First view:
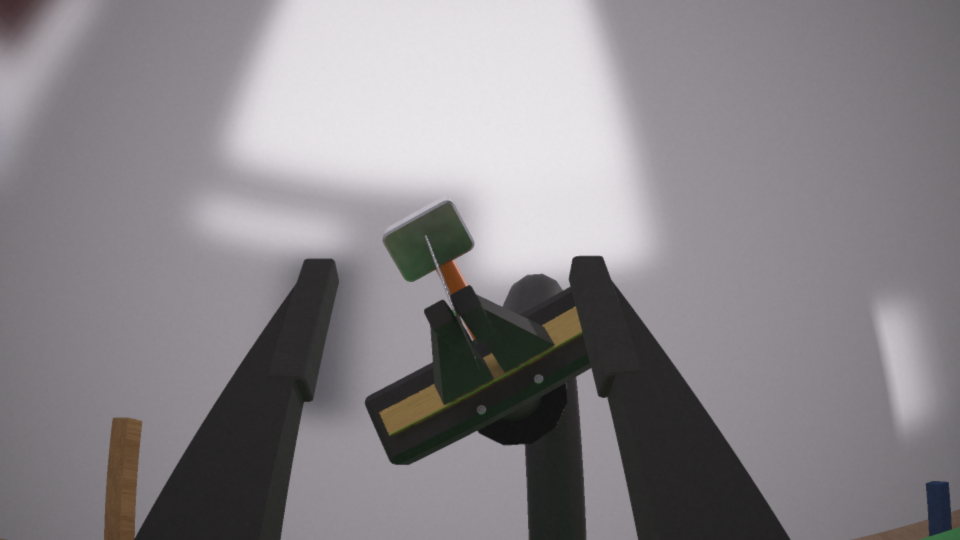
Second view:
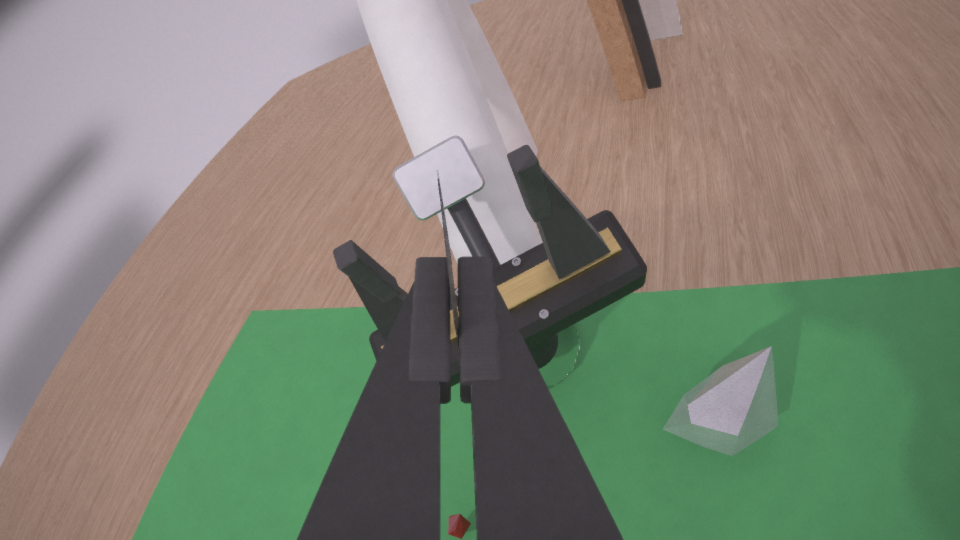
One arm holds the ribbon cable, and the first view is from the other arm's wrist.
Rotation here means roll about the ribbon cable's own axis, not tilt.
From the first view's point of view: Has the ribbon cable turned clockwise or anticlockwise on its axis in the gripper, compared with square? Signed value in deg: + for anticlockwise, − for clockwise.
-5.8

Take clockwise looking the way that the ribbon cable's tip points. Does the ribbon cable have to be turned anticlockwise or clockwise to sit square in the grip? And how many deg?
5.8° clockwise

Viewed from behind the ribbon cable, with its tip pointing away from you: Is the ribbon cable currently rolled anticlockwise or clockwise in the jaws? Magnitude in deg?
5.8° anticlockwise
